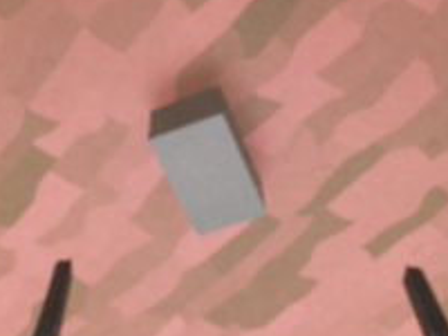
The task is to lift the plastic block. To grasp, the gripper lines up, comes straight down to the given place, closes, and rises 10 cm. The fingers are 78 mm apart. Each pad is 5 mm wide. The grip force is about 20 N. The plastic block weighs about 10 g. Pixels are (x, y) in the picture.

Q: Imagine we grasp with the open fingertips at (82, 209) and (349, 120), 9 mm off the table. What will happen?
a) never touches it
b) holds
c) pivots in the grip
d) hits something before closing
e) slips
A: b
